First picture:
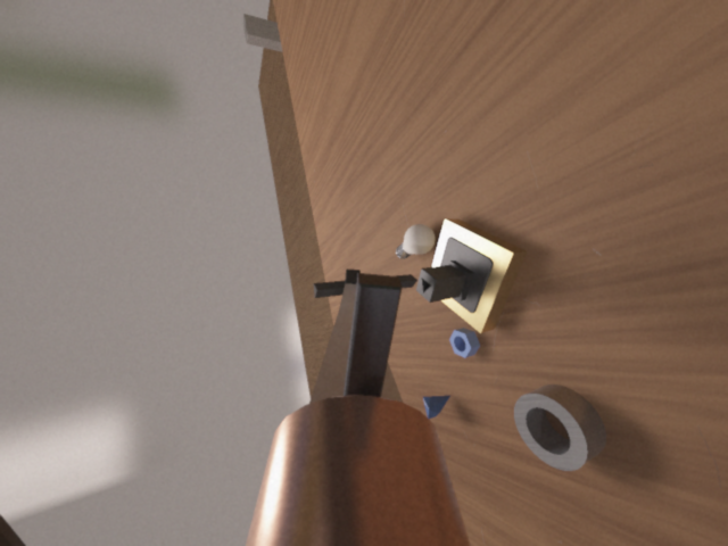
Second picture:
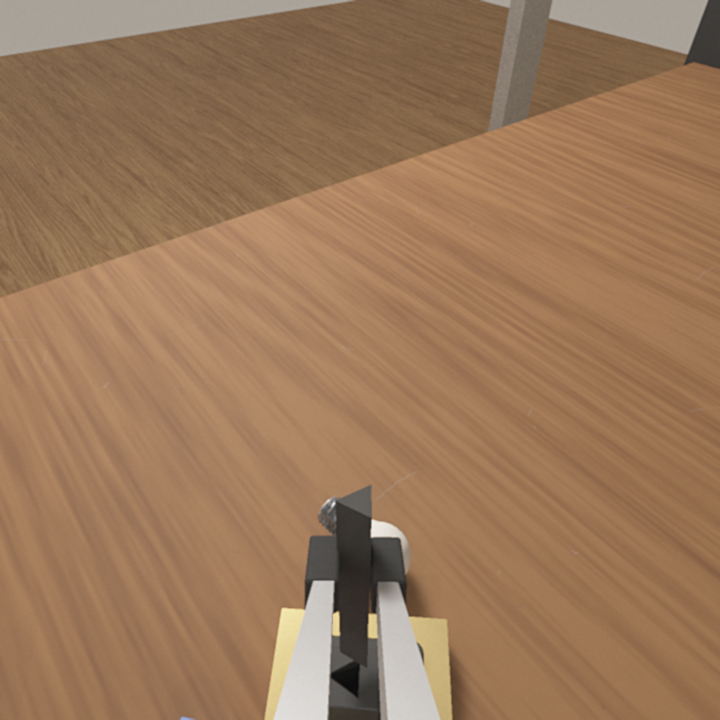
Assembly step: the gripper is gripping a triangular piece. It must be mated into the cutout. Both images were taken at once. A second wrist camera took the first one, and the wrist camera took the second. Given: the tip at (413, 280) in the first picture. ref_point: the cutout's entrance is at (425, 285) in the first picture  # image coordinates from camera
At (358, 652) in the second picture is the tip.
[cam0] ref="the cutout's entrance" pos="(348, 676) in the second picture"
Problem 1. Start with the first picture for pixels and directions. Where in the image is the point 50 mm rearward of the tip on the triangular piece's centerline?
(343, 287)
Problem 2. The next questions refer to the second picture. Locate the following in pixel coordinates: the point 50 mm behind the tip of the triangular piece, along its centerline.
(359, 549)
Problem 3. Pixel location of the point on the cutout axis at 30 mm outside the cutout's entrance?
(349, 635)
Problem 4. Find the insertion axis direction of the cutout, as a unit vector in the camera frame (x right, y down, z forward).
[-0.02, 0.73, 0.69]
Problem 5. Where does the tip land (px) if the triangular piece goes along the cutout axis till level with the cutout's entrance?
(357, 661)
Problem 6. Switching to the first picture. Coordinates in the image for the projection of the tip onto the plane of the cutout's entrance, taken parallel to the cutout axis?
(422, 279)
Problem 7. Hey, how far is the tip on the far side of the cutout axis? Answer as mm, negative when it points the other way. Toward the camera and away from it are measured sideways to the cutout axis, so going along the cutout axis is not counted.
2
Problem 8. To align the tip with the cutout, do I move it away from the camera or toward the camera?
Toward
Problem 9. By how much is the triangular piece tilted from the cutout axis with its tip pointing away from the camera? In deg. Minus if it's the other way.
-5
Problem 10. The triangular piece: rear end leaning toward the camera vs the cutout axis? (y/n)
No
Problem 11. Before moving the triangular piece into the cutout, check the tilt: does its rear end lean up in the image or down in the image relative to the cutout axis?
Up
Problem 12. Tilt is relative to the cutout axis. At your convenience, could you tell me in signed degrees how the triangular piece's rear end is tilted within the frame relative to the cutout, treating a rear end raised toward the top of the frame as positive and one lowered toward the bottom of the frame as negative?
+2°
